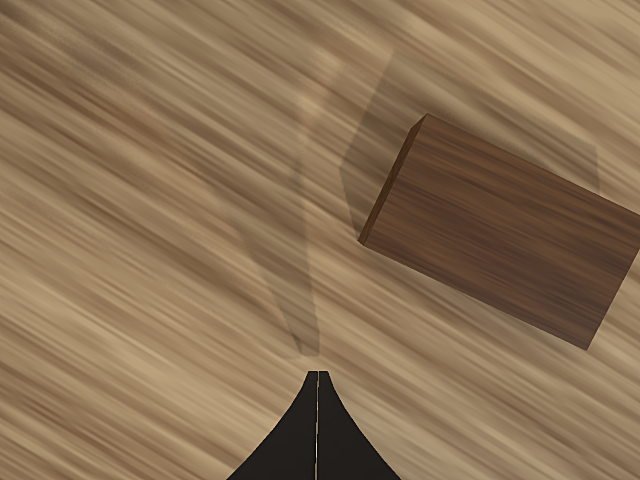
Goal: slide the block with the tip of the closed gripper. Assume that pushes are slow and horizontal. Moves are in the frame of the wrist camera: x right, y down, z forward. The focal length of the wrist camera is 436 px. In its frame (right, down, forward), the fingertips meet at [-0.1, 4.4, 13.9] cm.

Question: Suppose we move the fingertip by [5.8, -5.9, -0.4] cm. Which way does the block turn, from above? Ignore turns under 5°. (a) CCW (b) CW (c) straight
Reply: b
